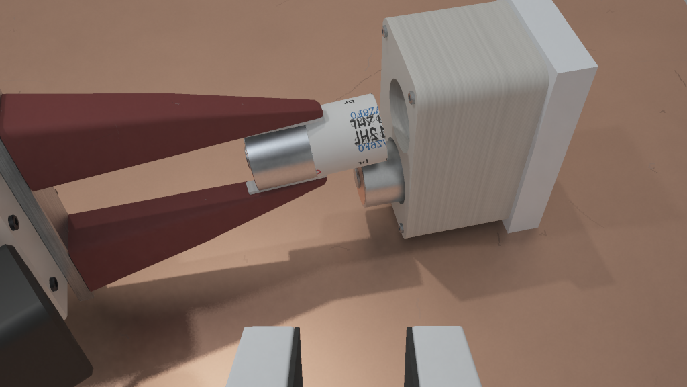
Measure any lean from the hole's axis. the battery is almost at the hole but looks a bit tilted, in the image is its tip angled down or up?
its tip is angled up.

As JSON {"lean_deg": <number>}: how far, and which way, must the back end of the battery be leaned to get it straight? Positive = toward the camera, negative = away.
{"lean_deg": 4}

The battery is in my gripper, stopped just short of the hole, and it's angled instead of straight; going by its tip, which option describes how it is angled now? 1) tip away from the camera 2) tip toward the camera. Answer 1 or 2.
2

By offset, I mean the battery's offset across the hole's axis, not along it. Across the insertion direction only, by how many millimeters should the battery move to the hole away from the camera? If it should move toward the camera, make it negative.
+2.8 mm

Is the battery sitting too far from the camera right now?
No

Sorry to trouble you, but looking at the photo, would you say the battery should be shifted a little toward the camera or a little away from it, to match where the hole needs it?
away

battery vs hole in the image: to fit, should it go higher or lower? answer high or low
high

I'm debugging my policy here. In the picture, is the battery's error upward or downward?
Downward

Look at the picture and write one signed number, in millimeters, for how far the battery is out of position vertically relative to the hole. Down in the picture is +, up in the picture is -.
+2.9 mm
